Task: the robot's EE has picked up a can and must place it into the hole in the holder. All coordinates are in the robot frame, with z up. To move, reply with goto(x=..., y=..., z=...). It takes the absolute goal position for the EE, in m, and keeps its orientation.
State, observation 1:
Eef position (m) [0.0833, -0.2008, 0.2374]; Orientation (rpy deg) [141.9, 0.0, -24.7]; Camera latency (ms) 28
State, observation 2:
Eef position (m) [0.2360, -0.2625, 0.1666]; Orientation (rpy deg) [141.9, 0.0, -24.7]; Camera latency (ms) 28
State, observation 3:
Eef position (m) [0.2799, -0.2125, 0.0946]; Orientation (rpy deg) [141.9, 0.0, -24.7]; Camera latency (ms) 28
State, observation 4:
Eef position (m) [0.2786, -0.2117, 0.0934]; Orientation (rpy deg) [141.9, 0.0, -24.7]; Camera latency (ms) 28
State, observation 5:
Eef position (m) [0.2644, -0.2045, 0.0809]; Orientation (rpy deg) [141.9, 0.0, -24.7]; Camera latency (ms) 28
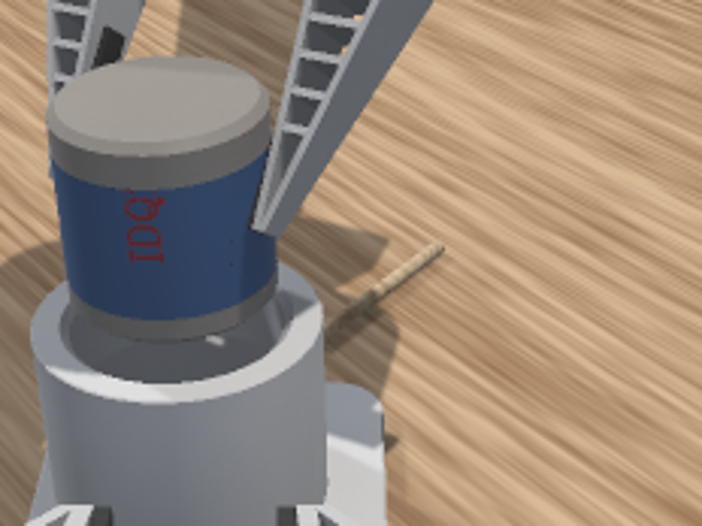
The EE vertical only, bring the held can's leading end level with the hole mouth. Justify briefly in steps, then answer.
Now at [0.2644, -0.2045, 0.0809]
Move by [0.0000, 0.0000, -0.0062]
x: 0.2644 + 0.0000 = 0.2644
y: -0.2045 + 0.0000 = -0.2045
z: 0.0809 - 0.0062 = 0.0747
Final answer: goto(x=0.2644, y=-0.2045, z=0.0747)
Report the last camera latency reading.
28 ms
